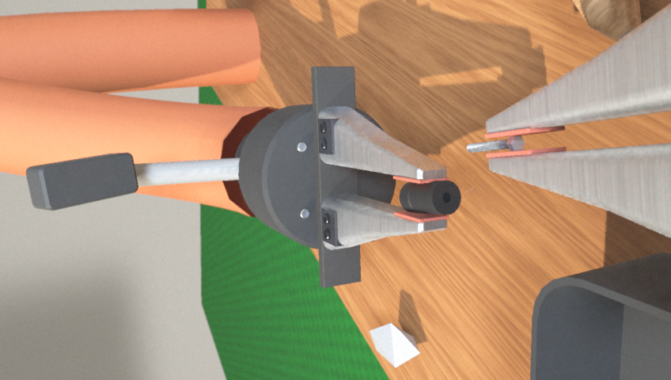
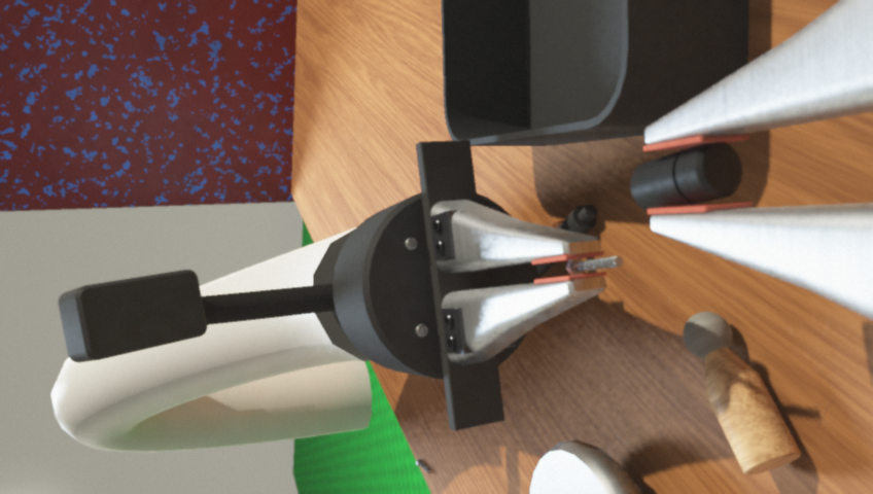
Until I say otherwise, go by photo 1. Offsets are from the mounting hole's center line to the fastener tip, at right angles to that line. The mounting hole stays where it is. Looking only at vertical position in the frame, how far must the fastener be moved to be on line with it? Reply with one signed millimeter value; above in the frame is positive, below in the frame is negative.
-17 mm
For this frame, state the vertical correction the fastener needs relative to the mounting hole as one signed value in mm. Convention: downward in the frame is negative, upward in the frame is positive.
-17 mm
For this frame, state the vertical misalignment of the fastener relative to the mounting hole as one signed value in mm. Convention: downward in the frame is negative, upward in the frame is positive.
+17 mm
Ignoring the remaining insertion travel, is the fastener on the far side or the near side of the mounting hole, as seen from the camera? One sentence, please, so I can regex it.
It is on the near side.
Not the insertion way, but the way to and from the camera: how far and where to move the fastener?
2 mm farther from the camera
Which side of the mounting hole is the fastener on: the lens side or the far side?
the lens side
